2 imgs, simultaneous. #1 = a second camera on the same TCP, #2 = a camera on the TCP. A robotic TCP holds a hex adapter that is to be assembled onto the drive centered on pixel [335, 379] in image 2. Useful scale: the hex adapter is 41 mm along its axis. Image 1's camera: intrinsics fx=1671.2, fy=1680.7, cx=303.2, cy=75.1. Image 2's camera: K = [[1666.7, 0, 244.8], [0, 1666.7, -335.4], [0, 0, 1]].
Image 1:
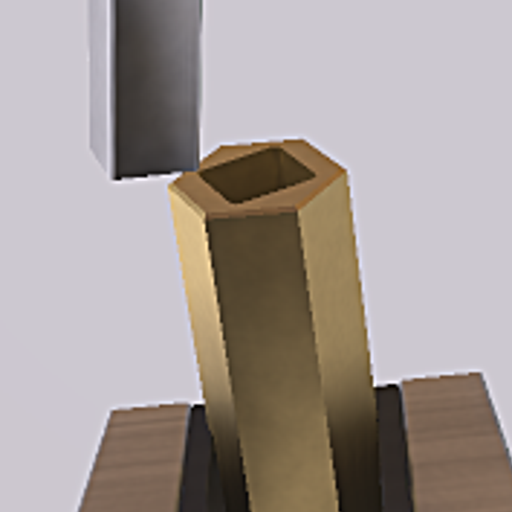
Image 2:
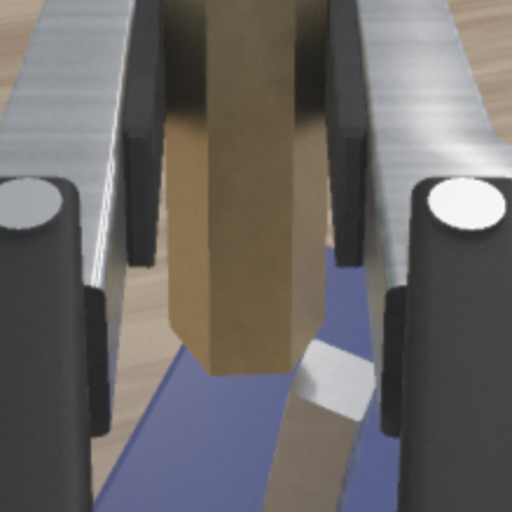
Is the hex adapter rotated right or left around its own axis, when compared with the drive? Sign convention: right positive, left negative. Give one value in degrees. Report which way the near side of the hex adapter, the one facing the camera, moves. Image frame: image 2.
-7
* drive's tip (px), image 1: [144, 157]
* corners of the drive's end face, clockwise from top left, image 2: [312, 337], [382, 367], [360, 422], [287, 391]
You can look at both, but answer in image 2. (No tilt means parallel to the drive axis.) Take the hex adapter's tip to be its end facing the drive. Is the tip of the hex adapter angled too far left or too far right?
Too far right
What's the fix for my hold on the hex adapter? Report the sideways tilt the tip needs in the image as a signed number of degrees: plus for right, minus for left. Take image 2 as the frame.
-9°
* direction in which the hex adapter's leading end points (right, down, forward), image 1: [-0.12, -0.92, -0.38]
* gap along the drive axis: 0.0021 m
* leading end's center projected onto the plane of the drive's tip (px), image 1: [257, 147]
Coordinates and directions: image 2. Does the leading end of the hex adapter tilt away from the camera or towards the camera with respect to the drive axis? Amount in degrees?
1 degree towards
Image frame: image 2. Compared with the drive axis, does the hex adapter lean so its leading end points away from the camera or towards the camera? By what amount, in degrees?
1 degree towards
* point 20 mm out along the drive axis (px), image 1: [143, 410]
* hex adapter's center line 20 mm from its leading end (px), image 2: [247, 127]
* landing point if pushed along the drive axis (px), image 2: [243, 344]
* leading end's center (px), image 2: [247, 326]
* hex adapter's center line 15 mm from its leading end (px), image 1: [282, 354]
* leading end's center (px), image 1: [256, 174]
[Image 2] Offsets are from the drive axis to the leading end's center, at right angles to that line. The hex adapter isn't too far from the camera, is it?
Yes, it is.
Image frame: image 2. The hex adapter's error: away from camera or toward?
Away from the camera.
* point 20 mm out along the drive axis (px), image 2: [381, 192]
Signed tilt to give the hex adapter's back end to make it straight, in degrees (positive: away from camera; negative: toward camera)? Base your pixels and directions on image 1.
-2°
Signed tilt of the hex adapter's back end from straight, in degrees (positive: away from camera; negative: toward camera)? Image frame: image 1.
+2°
